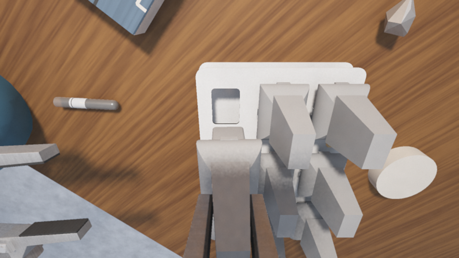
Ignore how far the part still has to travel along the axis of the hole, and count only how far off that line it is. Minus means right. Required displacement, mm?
2.3 mm
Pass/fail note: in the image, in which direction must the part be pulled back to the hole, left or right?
Left
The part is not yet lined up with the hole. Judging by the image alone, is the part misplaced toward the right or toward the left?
Toward the right
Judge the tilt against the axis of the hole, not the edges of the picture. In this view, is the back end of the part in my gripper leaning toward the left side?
No
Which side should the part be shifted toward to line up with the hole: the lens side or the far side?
the lens side
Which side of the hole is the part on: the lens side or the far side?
the far side
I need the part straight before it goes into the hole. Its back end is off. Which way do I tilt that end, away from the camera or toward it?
Toward the camera.
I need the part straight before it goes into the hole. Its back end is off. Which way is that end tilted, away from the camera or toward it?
Away from the camera.
